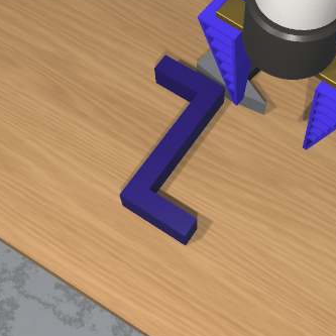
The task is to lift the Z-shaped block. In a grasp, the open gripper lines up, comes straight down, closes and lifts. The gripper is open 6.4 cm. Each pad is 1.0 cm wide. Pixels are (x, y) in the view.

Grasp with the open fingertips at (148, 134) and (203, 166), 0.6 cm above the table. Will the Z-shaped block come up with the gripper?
Yes
